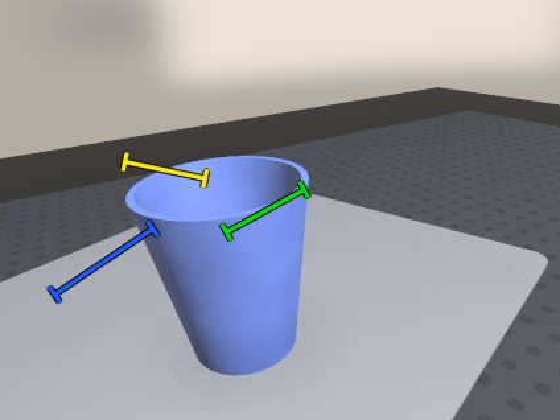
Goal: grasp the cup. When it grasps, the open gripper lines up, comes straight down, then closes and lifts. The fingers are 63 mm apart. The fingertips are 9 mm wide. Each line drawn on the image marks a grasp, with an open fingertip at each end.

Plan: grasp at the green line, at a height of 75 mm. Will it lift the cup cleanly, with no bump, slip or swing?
Yes
